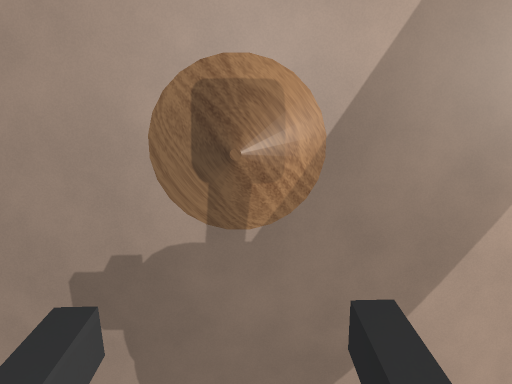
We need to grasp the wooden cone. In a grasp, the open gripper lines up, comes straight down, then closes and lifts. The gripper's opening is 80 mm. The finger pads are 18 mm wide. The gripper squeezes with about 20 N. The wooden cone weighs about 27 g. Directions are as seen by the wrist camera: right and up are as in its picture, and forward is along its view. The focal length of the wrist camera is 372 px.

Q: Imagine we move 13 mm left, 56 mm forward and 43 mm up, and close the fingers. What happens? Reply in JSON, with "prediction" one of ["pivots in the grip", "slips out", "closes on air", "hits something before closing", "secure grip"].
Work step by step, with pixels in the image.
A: Open fingertips: (123, 196) and (292, 192)
Their height above the table: 2 mm
Way in: a finger hits the wooden cone at (294, 177).
Answer: {"prediction": "hits something before closing"}

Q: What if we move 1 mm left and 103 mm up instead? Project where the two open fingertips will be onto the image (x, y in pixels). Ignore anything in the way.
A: (98, 12) and (345, 7)

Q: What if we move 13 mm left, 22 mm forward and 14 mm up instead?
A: (90, 272) and (300, 267)

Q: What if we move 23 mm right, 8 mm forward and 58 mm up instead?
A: (177, 154) and (409, 149)

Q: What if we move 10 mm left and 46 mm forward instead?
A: (122, 292) and (301, 288)
